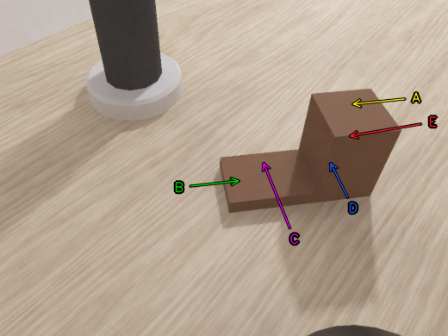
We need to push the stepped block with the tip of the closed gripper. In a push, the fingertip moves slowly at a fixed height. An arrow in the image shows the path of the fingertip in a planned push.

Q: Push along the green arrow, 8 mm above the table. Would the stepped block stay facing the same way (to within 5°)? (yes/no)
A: yes
